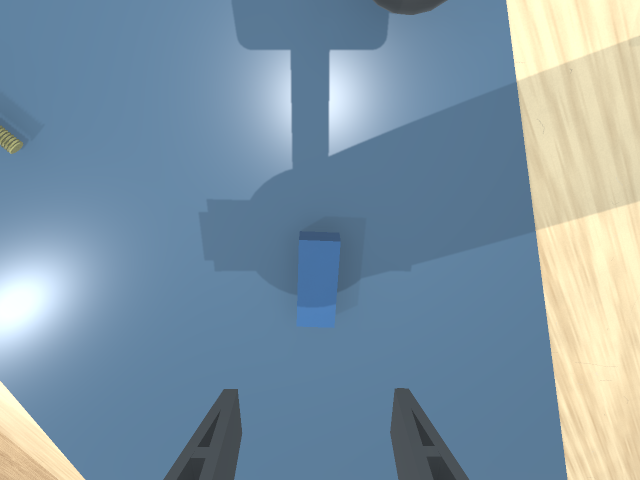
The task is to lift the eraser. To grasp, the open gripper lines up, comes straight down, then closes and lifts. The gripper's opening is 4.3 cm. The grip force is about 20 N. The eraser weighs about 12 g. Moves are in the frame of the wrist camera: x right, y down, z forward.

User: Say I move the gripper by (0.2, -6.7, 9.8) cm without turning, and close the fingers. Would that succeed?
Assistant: No.

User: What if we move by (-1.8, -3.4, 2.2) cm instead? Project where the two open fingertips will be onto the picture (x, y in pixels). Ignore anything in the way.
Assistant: (199, 282) and (326, 282)

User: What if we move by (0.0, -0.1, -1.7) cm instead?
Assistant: (226, 439) and (404, 438)

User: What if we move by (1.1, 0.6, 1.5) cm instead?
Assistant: (282, 411) and (416, 410)

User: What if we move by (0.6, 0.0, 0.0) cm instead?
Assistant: (263, 411) and (415, 411)

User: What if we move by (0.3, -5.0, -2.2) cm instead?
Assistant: (232, 233) and (420, 233)

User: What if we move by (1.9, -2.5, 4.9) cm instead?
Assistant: (311, 297) and (417, 297)

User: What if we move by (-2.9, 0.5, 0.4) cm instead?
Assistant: (141, 422) and (289, 421)
